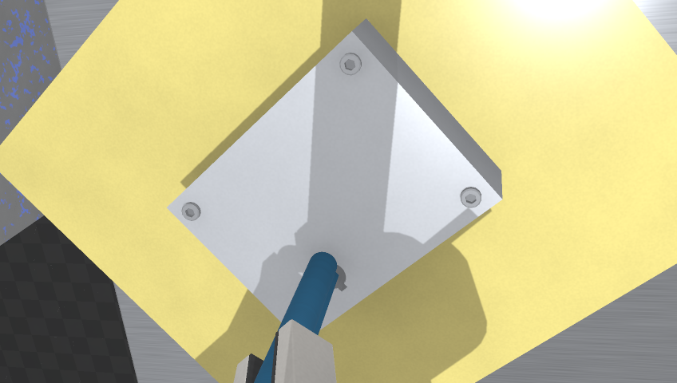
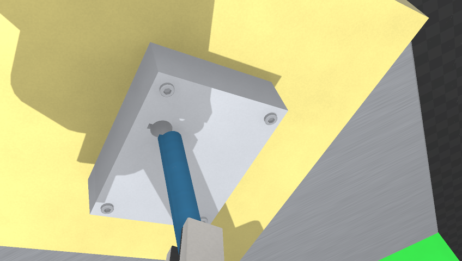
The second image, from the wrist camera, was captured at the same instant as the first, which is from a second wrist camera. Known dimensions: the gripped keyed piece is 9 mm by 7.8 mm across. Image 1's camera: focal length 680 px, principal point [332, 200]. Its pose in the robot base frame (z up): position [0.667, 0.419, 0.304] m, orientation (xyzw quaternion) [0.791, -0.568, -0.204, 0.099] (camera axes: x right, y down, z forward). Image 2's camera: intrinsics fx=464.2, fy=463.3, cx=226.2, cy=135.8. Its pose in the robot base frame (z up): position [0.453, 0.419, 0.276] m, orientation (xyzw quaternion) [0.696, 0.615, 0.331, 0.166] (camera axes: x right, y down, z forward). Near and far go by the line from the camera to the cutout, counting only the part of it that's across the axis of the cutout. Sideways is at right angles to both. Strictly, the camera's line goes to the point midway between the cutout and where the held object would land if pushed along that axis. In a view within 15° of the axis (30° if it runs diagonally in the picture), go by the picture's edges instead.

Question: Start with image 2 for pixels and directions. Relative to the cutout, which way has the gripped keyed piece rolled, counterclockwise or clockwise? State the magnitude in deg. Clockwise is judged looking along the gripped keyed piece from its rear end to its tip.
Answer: 3° counterclockwise

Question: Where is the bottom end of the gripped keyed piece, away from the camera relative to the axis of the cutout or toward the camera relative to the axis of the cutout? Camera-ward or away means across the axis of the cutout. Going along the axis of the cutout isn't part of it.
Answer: away

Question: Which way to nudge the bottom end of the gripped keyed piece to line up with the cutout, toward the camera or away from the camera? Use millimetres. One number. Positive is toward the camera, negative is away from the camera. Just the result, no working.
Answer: 4.0

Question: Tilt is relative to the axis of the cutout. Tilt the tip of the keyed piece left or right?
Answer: Left

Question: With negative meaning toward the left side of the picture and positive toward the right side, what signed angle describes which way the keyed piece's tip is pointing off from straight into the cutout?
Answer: +2°

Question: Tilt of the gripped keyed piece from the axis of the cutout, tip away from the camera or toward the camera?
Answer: toward
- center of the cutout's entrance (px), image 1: [331, 276]
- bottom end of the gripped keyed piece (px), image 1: [323, 264]
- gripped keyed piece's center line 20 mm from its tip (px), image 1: [309, 299]
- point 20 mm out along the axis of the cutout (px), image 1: [314, 314]
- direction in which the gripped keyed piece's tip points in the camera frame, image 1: [0.16, -0.34, 0.92]
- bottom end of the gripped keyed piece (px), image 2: [171, 138]
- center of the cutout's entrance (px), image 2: [161, 129]
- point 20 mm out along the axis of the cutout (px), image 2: [170, 165]
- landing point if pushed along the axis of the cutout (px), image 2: [170, 135]
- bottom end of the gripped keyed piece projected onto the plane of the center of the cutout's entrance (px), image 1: [324, 261]

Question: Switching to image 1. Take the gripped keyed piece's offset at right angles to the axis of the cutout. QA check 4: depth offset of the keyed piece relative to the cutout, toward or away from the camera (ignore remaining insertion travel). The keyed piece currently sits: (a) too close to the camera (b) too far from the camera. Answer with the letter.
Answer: a
